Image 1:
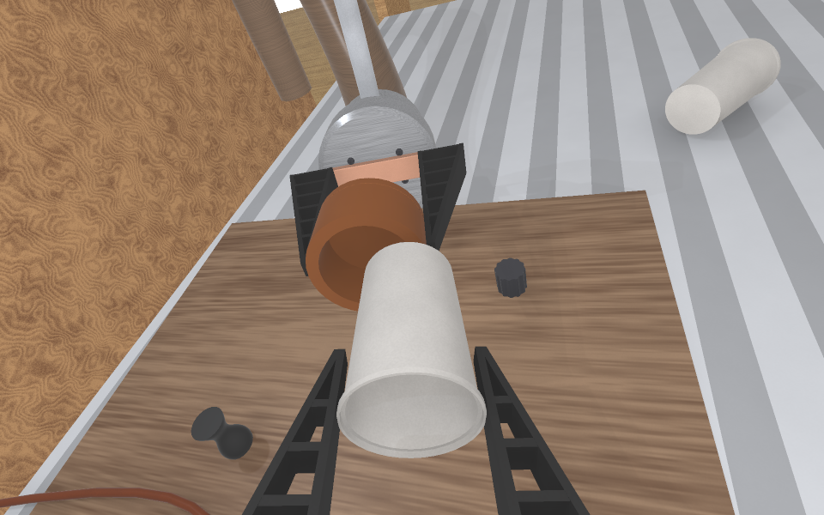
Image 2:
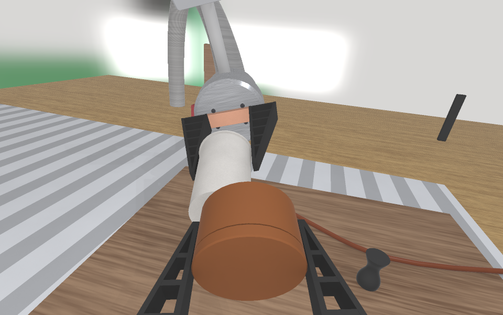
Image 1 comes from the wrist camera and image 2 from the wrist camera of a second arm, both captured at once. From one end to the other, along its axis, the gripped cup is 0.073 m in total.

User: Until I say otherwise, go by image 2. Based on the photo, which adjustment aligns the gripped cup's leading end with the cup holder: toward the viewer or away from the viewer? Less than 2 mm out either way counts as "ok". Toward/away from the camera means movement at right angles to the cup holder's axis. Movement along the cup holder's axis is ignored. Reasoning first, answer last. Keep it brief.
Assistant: Image 2: tip at (219, 214), cup holder at (248, 217)
Image 1: tip at (408, 278), cup holder at (367, 267)
Let g be the gap along the axis, d the offset away from image 2's camera, and s the offset to the right in image 2
s ≈ -18.6 mm
In image 2 it looks 2.5 mm out along the axis: 0.74 g - 0.67 d - 0.05 s = 2.5
In image 1 it looks 3.1 mm out along the axis: 0.61 g + 0.73 d + 0.32 s = 3.1
Solving: g = 7.6 mm, d = 6.0 mm
Answer: toward
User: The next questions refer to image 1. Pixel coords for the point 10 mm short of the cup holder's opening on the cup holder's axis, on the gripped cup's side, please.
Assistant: (366, 280)
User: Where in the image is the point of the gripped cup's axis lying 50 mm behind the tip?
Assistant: (410, 363)
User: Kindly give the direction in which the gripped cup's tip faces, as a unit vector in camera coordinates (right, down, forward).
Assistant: [-0.01, -0.61, 0.80]
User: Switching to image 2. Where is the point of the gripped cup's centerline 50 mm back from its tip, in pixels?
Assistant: (224, 169)
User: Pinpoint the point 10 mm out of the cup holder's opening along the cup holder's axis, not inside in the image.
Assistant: (248, 206)
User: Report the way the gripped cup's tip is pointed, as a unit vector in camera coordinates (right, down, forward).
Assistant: [0.01, 0.58, -0.81]
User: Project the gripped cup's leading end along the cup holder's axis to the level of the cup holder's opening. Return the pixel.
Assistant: (218, 223)
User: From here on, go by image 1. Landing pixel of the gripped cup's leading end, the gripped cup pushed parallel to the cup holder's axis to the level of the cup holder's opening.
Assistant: (408, 269)
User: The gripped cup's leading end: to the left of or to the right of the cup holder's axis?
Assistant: right
